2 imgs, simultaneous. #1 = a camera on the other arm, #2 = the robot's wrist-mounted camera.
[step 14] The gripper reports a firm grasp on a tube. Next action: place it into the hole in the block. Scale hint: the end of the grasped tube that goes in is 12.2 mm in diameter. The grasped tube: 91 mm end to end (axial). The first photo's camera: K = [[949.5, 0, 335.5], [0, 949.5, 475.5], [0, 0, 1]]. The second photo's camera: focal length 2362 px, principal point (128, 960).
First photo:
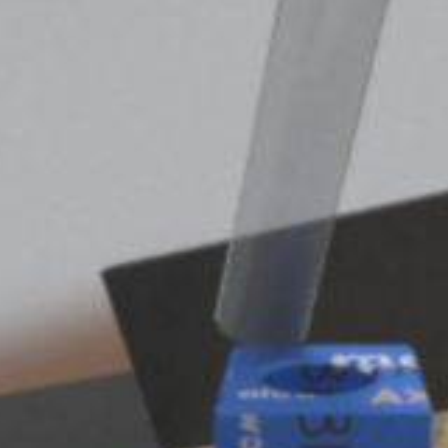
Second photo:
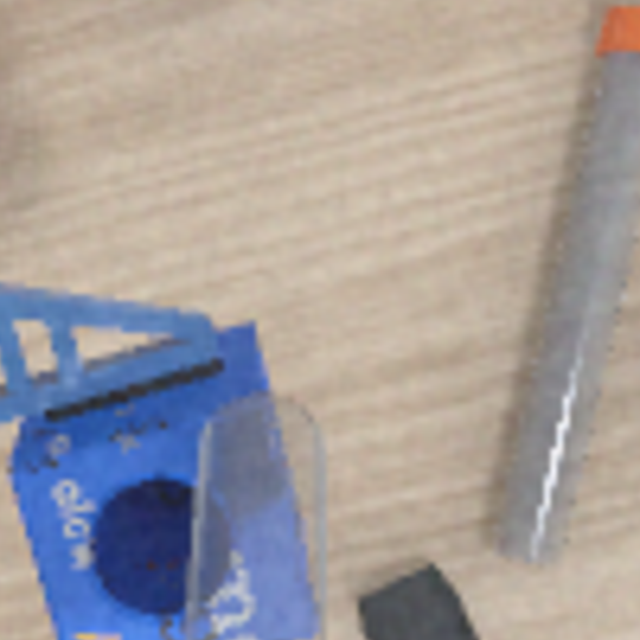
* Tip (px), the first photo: (259, 333)
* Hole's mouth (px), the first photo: (317, 373)
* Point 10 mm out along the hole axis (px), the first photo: (317, 293)
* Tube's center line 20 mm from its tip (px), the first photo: (292, 186)
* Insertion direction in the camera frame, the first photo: [0.00, 0.91, 0.41]
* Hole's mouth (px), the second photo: (161, 550)
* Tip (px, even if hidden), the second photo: (262, 447)
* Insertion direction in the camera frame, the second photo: [0.03, -0.43, 0.90]
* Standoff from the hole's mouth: 0.0019 m
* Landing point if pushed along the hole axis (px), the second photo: (261, 442)
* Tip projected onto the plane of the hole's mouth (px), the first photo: (259, 346)
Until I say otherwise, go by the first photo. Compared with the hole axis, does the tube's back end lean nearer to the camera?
Yes
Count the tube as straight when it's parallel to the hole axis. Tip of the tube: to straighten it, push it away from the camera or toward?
Toward
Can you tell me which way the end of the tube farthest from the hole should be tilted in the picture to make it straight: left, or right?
Left
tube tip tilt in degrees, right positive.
-14
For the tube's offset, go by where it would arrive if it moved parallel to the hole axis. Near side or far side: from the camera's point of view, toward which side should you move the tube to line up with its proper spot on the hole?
Near side
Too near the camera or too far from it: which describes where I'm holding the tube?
Too far from it.
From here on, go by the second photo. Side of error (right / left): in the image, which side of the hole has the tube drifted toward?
Right
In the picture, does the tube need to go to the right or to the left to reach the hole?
It needs to go to the left.
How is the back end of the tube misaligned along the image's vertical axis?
Tilted down
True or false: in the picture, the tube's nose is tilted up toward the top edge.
True
